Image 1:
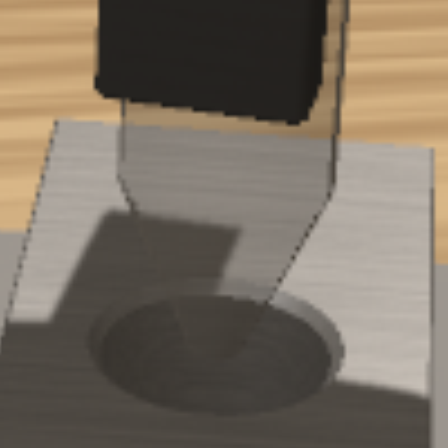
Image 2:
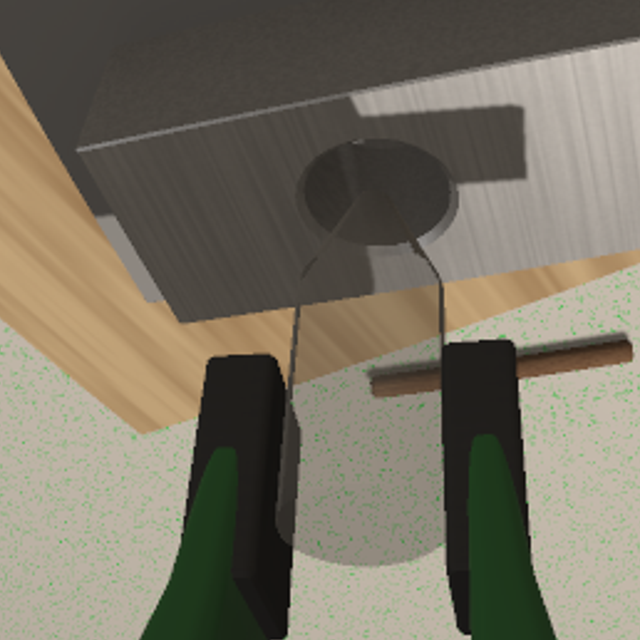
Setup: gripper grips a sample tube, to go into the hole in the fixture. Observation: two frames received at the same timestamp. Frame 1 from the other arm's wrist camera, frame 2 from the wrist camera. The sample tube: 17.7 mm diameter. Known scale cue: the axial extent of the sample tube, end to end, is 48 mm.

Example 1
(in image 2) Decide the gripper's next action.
It's lined up and straight, so push it straight in.
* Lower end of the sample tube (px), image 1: (215, 345)
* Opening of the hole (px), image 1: (216, 344)
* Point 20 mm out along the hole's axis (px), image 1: (230, 131)
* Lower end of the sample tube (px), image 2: (374, 201)
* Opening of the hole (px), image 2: (377, 200)
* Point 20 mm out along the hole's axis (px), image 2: (373, 318)
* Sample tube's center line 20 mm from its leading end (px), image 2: (369, 319)
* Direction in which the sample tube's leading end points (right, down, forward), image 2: [-0.02, -0.67, 0.74]
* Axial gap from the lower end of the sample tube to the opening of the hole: 0.2 mm
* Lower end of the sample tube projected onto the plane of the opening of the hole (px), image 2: (374, 200)
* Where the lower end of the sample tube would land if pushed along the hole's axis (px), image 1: (215, 347)
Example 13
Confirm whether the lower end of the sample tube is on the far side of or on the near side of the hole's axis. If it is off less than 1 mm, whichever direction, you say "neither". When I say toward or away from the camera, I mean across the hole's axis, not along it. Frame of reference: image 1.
neither
